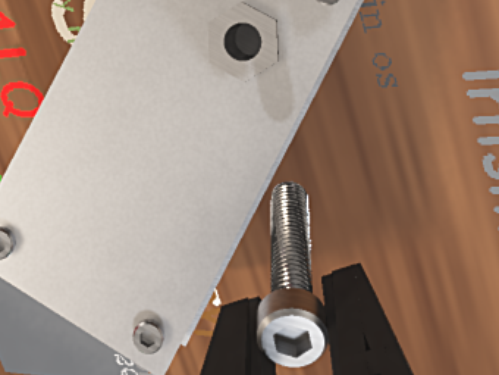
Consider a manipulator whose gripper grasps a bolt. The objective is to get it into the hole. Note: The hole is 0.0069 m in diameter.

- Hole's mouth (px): (242, 41)
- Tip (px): (289, 196)
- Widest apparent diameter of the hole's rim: 39 px
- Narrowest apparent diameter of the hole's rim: 38 px
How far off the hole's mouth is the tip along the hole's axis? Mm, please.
Unclear when looking along the axis: probably 0 to 15 mm. A look from the side would settle it.
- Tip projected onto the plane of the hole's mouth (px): (292, 183)
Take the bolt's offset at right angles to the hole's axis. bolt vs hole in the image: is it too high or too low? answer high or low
low
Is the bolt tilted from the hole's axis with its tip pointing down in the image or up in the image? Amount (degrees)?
23° up
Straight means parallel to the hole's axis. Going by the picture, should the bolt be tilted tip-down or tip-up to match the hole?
tip-down
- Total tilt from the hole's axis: 23°
